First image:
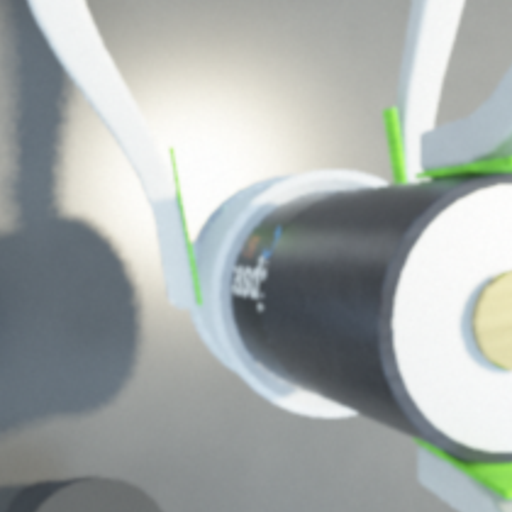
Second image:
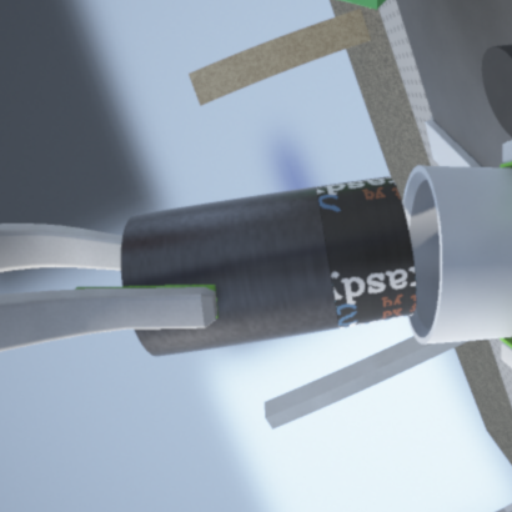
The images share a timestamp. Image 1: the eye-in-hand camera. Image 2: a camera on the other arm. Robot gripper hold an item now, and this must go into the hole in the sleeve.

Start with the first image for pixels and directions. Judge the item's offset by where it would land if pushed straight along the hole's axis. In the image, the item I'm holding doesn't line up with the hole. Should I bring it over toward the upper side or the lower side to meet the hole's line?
lower
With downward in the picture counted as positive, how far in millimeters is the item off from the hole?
-0.8 mm
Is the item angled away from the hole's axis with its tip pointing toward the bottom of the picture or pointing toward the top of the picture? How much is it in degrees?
0°
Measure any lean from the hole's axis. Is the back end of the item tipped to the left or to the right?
right
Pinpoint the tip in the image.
(326, 291)
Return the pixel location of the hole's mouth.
(335, 294)
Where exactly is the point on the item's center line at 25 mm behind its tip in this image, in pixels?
(386, 300)
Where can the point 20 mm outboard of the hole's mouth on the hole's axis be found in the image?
(362, 302)
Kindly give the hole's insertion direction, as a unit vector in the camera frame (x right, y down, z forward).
[-0.19, 0.00, 0.98]
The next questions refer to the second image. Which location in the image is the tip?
(399, 246)
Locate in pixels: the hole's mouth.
(417, 254)
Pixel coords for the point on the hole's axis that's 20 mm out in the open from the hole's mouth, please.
(333, 256)
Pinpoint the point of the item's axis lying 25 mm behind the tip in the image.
(293, 263)
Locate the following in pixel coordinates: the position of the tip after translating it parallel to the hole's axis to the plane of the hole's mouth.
(418, 245)
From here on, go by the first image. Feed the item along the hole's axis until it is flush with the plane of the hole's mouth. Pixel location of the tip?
(321, 290)
